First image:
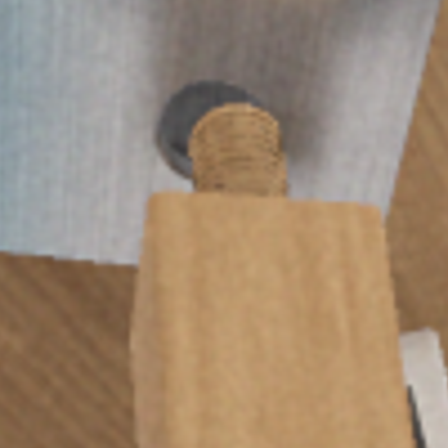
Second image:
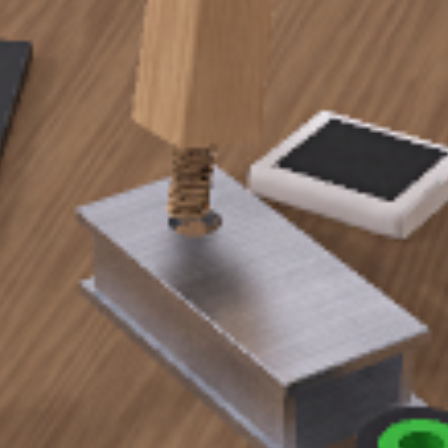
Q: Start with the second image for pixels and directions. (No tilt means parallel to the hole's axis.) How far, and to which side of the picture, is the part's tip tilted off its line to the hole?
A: 7.5° to the left

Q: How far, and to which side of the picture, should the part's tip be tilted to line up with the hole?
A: 7.5° to the right

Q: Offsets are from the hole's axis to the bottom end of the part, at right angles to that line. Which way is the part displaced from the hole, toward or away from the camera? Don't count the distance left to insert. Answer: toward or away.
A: away

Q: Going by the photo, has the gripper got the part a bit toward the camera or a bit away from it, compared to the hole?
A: A bit away from the camera, 1.8 mm.

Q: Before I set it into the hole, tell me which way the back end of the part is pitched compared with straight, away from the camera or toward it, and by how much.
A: Away from the camera by 10.1°

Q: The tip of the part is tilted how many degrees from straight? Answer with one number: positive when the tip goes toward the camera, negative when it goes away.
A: +10.1°

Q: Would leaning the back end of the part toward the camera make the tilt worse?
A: No

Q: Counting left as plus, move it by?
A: -1.8 mm

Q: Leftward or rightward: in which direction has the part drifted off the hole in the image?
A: Leftward

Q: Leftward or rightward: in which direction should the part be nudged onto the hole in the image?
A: Rightward
